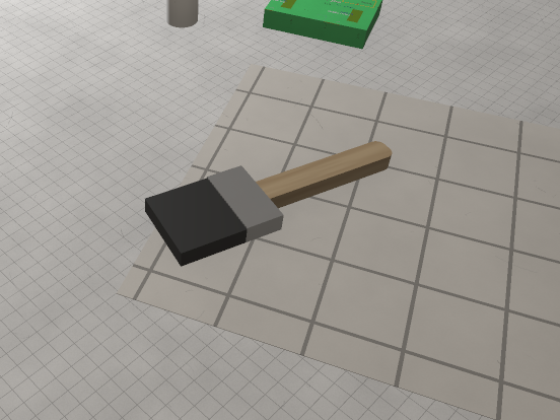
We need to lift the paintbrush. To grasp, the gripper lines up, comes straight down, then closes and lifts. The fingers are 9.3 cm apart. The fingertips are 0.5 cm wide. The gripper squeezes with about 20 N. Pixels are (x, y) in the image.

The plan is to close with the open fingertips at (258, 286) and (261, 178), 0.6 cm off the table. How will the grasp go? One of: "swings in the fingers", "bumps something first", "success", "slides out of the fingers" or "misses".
success
